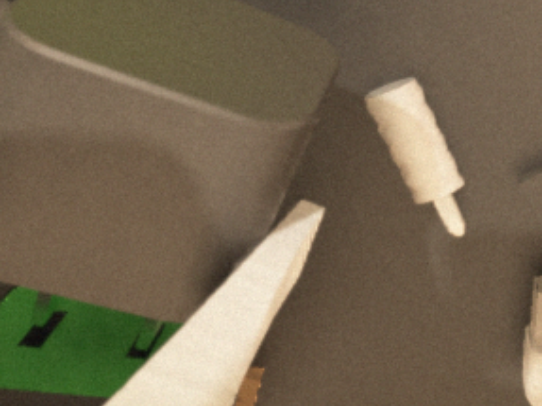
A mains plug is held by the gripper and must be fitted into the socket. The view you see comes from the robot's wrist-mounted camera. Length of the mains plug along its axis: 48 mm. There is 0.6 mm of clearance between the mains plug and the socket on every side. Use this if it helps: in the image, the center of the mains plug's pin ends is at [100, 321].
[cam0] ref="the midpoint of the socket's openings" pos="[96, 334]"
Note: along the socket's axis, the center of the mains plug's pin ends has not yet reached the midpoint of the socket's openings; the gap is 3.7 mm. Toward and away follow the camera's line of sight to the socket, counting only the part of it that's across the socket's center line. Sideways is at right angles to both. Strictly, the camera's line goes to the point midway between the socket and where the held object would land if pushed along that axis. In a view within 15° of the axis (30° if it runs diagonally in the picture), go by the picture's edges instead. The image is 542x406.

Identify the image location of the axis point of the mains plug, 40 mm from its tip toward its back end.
[180, 90]
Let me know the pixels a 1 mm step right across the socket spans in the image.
8.7
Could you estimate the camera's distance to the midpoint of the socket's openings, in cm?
12.5 cm
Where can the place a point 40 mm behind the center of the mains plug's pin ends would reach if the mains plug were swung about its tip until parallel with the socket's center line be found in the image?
[151, 57]
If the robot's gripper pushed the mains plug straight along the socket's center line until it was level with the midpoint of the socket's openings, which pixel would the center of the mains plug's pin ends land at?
[96, 343]
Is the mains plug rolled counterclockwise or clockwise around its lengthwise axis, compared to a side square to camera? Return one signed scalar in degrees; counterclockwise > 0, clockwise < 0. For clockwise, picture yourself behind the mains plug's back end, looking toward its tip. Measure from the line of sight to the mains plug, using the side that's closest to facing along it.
-12
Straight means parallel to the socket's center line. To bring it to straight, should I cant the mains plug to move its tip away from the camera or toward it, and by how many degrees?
Tip toward the camera, 11°
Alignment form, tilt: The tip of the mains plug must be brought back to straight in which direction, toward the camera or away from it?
The tip must be brought back 11° toward the camera.
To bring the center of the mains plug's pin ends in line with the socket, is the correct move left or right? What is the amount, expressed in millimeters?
left, 0.3 mm
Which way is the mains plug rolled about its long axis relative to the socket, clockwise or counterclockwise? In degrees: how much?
clockwise, 2 degrees
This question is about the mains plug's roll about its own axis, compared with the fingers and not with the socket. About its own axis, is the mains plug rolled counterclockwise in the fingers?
yes
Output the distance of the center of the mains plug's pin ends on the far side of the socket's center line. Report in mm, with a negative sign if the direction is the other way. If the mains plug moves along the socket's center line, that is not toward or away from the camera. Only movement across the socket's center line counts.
-1.8
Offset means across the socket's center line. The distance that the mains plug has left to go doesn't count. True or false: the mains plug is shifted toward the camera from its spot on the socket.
True
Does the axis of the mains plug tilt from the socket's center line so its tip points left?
yes
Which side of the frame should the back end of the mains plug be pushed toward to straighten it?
Left
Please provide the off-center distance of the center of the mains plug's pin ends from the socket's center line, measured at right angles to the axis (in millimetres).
1.8 mm
